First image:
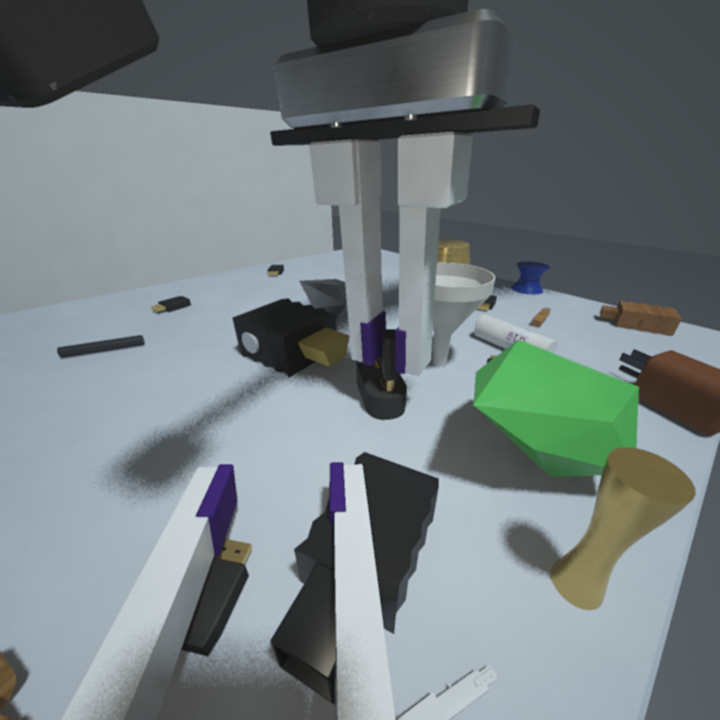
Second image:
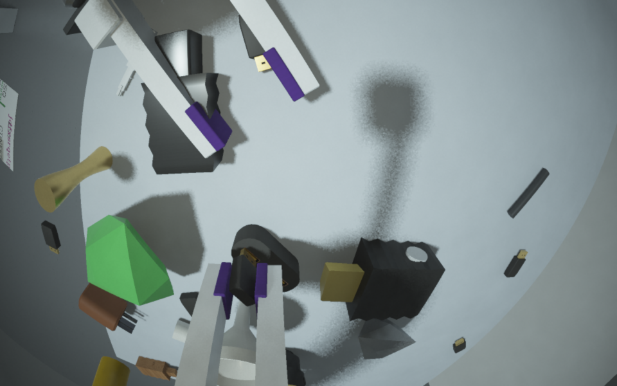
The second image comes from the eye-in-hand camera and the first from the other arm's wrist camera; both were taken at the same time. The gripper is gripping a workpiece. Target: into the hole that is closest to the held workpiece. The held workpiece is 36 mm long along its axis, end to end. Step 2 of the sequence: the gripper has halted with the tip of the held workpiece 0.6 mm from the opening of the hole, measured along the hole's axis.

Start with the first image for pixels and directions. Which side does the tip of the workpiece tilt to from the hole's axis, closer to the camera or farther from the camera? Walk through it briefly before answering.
Tip at (389, 385)
30 mm back along its center line: (390, 343)
If it were straight, that would be at (391, 344)
The difference has a component of 1.6 px farther from the camera
At about 0.77 px/mm, that's 1.6 / 0.77 = 2.1 mm
Its rear end leans asin(2.1 / 30) = 4° that way, so its tip points closer to the camera
So: Closer

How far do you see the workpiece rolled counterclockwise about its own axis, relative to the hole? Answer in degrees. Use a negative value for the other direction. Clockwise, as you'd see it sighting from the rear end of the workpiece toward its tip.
-10
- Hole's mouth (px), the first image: (387, 385)
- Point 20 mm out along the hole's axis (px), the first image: (388, 359)
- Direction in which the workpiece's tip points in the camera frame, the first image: [0.01, 0.88, 0.47]
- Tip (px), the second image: (247, 256)
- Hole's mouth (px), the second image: (250, 256)
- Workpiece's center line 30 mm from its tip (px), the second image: (244, 289)
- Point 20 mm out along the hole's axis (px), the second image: (246, 276)
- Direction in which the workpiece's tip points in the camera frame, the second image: [-0.11, -0.48, 0.87]
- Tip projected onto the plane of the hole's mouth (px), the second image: (247, 255)
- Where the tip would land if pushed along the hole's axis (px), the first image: (389, 386)

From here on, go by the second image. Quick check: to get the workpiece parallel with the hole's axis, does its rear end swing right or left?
Left
